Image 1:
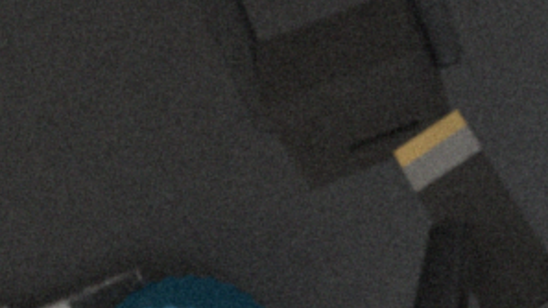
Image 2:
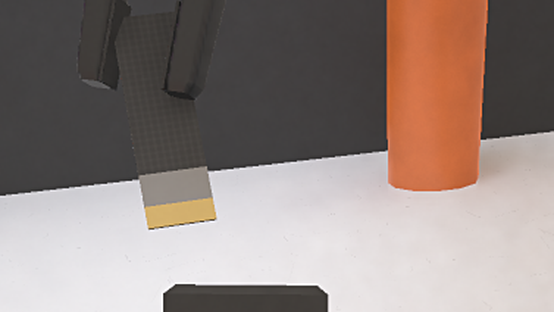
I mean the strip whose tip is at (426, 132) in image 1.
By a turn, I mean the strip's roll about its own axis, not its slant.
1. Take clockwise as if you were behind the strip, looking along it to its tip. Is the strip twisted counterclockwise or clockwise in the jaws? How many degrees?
counterclockwise, 23.3°
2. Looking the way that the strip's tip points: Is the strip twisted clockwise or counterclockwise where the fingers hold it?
counterclockwise
